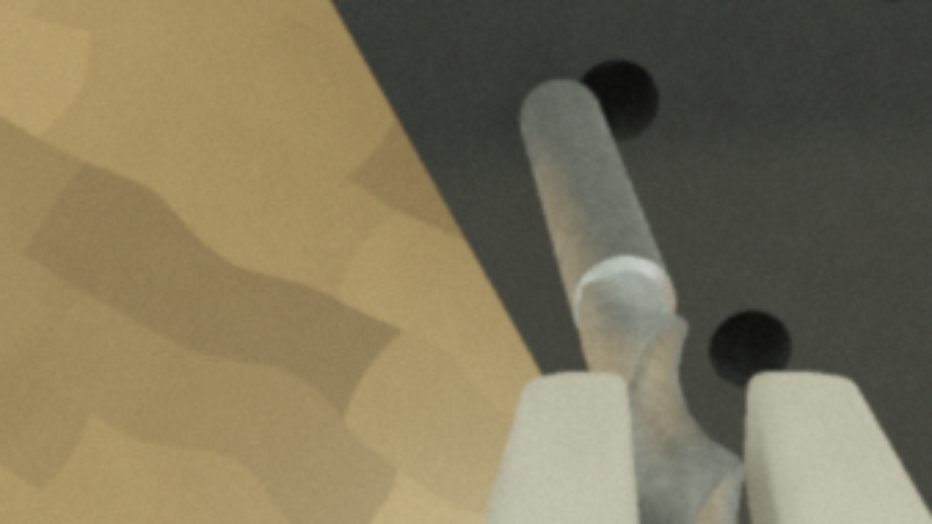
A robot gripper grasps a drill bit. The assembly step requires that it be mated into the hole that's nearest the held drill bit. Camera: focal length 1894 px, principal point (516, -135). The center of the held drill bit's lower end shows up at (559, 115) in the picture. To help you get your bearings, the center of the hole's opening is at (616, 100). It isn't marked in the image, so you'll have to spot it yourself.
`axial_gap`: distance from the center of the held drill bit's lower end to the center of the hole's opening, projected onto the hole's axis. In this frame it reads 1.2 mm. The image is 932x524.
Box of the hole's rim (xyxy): [574, 59, 659, 141]
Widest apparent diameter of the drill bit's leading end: 64 px
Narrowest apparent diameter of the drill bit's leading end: 60 px
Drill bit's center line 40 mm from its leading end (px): (674, 452)
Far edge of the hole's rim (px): (626, 140)
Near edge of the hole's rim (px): (606, 60)
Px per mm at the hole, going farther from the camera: 15.5
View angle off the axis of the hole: 19.0°
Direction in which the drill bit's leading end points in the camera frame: [-0.09, -0.21, 0.97]
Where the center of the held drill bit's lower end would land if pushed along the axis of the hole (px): (558, 108)
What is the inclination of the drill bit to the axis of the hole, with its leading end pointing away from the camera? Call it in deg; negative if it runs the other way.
-1.8
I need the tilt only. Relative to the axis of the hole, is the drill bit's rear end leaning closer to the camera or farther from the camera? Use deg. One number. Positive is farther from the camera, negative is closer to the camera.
1.8
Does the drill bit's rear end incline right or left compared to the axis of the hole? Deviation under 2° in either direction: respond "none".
Right
